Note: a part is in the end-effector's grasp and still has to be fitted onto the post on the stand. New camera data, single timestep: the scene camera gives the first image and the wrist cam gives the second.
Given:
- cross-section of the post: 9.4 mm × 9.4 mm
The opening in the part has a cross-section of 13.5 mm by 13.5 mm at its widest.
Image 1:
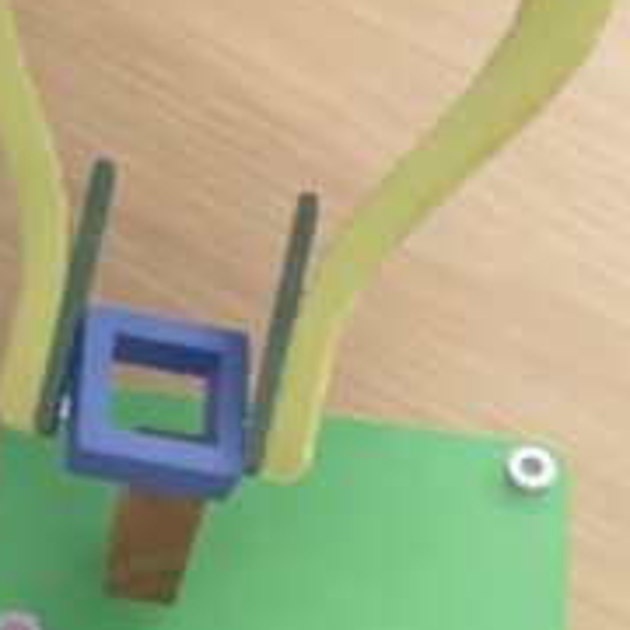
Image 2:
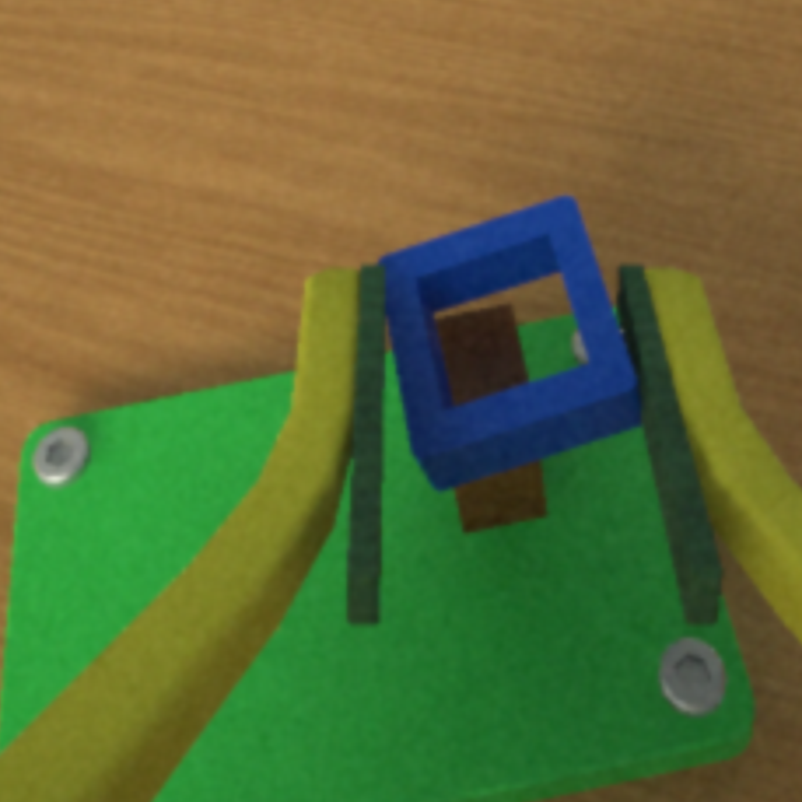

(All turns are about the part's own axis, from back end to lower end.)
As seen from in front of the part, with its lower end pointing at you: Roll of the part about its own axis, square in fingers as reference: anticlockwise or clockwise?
Clockwise
